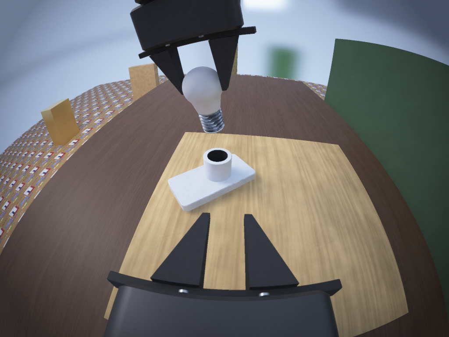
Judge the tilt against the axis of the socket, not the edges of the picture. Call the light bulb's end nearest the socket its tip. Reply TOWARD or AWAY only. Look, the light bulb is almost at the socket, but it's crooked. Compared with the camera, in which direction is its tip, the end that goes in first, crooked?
AWAY
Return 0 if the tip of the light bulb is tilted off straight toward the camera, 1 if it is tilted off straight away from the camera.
1
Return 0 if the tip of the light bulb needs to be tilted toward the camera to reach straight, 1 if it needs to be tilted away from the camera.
0
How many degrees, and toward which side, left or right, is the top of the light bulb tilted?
12 degrees, left
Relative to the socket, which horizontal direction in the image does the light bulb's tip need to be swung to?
Left
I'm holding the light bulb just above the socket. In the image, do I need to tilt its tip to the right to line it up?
No
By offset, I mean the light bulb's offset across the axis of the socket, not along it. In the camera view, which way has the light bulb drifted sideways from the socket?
To the left
